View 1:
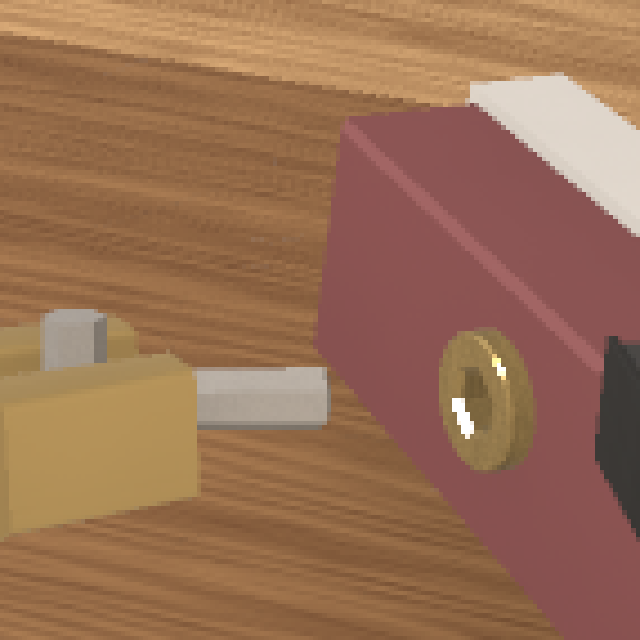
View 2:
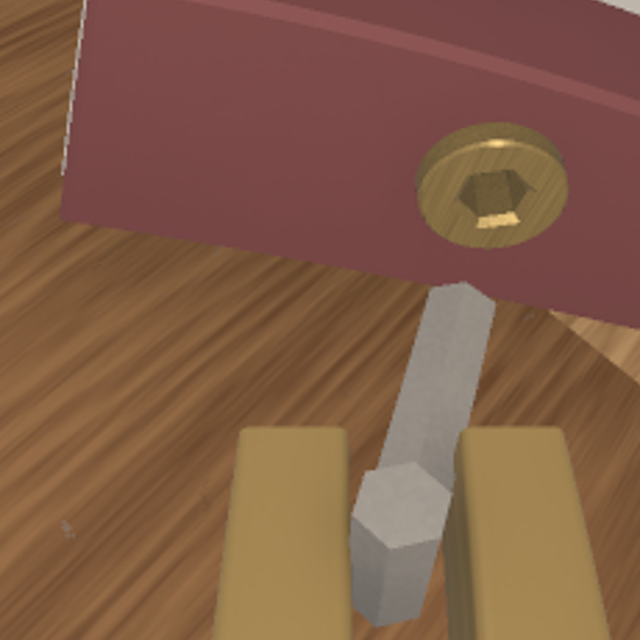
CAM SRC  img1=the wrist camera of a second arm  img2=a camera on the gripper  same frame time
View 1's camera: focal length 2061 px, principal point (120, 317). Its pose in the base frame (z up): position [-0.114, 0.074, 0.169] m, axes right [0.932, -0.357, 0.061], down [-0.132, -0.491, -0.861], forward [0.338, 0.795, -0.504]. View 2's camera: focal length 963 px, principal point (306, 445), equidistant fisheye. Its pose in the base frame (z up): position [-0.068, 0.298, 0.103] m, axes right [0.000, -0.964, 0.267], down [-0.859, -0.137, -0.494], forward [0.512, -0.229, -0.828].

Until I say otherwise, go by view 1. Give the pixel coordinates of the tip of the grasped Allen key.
(326, 398)
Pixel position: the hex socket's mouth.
(472, 403)
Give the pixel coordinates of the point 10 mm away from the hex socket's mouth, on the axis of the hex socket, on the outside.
(400, 414)
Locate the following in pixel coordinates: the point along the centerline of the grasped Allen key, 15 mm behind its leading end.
(205, 399)
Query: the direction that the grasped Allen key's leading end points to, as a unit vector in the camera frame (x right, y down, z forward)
[1.00, -0.01, 0.08]
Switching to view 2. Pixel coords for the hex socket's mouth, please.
(494, 199)
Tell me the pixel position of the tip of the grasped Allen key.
(461, 305)
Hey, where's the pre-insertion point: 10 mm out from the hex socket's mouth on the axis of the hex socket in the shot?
(505, 263)
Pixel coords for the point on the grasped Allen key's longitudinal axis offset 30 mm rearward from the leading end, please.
(393, 557)
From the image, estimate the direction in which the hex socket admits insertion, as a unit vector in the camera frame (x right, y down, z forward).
[0.00, -0.86, 0.51]
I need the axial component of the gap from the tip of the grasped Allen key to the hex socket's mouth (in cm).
1.72 cm
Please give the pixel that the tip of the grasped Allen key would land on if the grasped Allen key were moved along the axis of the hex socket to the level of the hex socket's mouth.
(446, 188)
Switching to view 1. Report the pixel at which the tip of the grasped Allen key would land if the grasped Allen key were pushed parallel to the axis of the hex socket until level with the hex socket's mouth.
(448, 378)
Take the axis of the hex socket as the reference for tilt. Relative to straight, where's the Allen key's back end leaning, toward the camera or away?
It's leaning away from the camera.
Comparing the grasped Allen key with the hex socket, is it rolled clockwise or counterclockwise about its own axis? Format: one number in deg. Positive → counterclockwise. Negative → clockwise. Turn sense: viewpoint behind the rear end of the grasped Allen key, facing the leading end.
15
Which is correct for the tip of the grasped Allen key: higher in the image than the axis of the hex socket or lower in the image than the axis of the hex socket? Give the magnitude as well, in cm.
Higher, 0.35 cm
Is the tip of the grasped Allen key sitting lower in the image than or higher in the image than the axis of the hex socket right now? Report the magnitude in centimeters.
Higher, 0.35 cm
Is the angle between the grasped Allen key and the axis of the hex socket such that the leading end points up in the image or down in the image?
Down
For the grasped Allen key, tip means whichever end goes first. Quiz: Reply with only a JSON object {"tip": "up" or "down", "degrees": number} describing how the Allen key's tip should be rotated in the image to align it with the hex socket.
{"tip": "up", "degrees": 8}
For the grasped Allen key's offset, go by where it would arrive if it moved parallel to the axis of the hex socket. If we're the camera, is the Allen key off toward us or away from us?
away from us
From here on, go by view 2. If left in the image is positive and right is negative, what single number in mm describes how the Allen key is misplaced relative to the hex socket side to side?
+5.2 mm
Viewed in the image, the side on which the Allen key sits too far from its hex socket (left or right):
Left
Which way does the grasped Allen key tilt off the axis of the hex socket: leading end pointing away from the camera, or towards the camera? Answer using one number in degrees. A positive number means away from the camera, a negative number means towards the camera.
7
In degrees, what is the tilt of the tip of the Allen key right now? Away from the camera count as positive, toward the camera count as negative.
+7°
